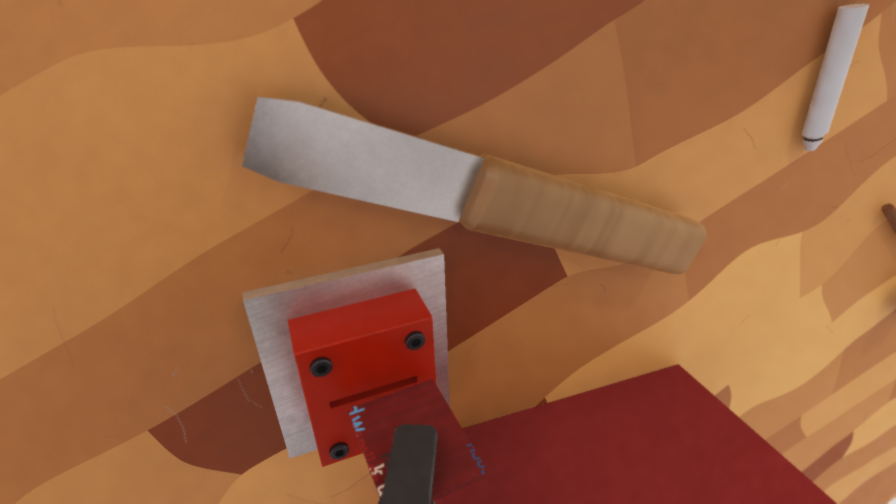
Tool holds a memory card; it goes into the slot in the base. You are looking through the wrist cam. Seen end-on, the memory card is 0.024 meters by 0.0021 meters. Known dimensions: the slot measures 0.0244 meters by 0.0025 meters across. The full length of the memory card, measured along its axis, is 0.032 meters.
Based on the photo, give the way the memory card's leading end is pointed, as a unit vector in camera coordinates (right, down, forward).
[-0.42, -0.46, 0.78]
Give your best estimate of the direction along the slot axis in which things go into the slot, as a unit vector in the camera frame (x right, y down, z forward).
[-0.37, -0.47, 0.80]
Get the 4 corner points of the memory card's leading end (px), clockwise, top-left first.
(347, 408), (432, 378), (432, 383), (348, 414)
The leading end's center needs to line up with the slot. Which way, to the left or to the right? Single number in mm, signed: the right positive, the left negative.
-4
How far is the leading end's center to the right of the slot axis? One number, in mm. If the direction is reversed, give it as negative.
4
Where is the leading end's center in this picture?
(391, 395)
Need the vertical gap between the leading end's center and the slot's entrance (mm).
3 mm
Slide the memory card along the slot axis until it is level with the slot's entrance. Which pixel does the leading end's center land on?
(388, 388)
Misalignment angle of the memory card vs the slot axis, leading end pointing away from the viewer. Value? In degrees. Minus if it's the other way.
-1
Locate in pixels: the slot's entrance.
(374, 391)
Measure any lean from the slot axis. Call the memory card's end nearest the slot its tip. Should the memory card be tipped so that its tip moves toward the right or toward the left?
Its tip should move toward the right.
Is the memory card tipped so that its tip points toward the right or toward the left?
Its tip points toward the left.
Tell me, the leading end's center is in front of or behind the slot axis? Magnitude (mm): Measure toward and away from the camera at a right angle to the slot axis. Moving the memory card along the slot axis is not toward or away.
behind, 1 mm
